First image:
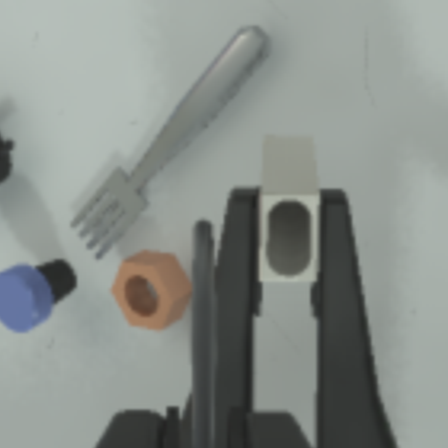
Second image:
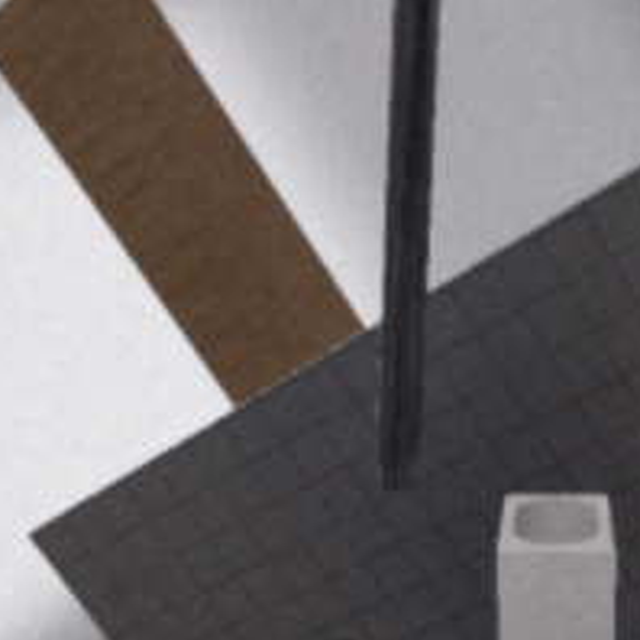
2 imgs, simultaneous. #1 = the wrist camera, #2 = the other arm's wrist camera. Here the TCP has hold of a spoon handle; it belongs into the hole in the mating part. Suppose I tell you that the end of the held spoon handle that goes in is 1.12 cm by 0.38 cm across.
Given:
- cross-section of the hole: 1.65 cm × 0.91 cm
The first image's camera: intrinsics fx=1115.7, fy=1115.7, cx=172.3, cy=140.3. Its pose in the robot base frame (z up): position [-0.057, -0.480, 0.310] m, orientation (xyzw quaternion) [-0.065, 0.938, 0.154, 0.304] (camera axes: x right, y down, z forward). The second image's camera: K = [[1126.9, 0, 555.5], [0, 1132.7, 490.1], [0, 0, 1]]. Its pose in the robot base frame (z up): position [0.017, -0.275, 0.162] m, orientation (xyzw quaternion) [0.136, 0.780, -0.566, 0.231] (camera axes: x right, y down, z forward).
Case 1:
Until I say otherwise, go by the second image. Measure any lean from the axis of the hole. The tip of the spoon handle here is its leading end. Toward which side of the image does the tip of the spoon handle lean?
Left
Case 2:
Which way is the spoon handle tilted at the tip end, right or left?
Left
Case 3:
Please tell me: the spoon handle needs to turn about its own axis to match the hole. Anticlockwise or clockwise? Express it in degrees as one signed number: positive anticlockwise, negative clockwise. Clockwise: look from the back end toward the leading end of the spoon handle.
0
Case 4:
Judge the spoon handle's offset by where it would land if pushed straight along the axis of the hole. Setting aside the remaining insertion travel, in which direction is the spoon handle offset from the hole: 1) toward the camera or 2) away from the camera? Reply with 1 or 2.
2
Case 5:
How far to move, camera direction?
2 mm toward the camera.
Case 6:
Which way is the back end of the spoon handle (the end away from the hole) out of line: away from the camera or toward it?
Away from the camera
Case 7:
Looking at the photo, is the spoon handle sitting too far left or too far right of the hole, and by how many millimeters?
Too far left, 17 mm
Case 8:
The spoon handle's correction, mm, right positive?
17 mm
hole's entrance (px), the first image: [289, 238]
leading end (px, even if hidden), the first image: [203, 241]
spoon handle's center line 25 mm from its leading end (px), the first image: [203, 280]
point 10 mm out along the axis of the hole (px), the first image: [289, 257]
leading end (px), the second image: [397, 484]
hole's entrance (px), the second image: [556, 519]
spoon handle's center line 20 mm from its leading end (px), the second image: [405, 294]
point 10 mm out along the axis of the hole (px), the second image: [556, 428]
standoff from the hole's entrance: 0.004 m
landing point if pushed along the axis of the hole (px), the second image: [398, 518]
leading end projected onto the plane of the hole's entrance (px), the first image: [204, 234]
